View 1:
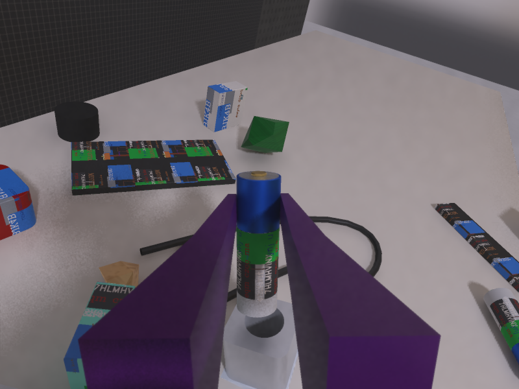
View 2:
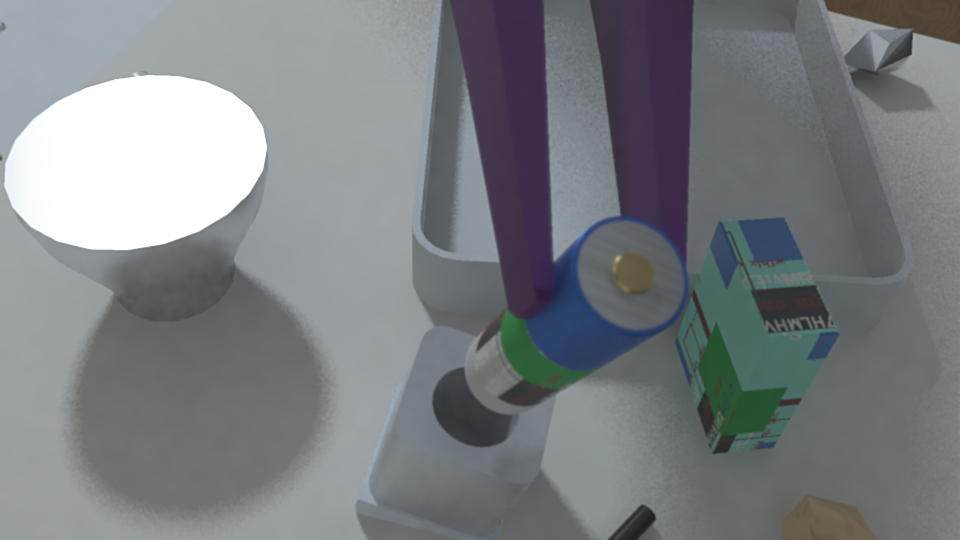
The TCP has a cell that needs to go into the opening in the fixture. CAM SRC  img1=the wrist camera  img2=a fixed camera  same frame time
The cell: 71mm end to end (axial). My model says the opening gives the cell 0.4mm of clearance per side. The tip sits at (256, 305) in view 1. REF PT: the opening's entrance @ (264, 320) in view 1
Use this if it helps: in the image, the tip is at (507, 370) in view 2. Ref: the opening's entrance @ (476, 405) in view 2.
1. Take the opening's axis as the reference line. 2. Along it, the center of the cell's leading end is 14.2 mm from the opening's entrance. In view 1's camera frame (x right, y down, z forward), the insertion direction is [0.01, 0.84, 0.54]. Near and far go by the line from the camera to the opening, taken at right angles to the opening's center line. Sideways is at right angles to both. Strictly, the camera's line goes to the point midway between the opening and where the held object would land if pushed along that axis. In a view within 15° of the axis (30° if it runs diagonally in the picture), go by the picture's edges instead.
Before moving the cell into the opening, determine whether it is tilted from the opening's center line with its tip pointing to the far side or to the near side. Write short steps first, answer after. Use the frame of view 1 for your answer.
If it were straight, the cell would be seen about 40° from end-on
It's seen about 57° from end-on
Its tail end leans 57 - 40 = 17° to the far side, so its tip points to the near side
So: near side
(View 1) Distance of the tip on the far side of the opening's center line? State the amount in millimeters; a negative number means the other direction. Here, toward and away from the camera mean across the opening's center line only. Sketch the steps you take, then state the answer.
View 1: tip at (256, 305), opening at (264, 320)
View 2: tip at (507, 370), opening at (476, 405)
Let g be the gap along the axis, d the offset away from view 1's camera, and s the offset to the right in view 1
s ≈ -4.0 mm
In view 1 it looks 7.1 mm out along the axis: 0.61 g + 0.79 d + 0.01 s = 7.1
In view 2 it looks 10.8 mm out along the axis: 0.54 g - 0.72 d - 0.44 s = 10.8
Solving: g = 14.2 mm, d = -1.9 mm
So: -1.9
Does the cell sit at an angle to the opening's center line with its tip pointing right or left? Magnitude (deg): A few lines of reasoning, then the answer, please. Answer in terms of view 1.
Tip at (256, 305)
50 mm back along its center line: (258, 215)
If it were straight, that would be at (255, 230)
The difference has a component of 2.4 px right
At about 2.15 px/mm, that's 2.4 / 2.15 = 1.1 mm
Its tail end leans asin(1.1 / 50) = 1° that way, so its tip points left
So: left, 1 deg
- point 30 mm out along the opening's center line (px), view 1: (264, 281)
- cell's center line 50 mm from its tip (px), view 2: (587, 308)
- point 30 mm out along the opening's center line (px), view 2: (512, 340)
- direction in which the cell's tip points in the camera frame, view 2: [-0.26, 0.32, 0.91]
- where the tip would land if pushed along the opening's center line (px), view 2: (491, 399)
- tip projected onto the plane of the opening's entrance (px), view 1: (257, 323)
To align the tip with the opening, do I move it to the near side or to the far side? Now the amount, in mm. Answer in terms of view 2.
near side, 3.8 mm
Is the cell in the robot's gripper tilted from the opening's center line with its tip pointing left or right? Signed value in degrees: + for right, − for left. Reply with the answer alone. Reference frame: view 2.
-8
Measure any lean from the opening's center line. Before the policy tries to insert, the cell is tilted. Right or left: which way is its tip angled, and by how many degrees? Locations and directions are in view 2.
Left, 8 degrees
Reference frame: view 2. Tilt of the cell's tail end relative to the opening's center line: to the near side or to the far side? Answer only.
near side
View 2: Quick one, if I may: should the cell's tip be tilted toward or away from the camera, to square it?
Toward
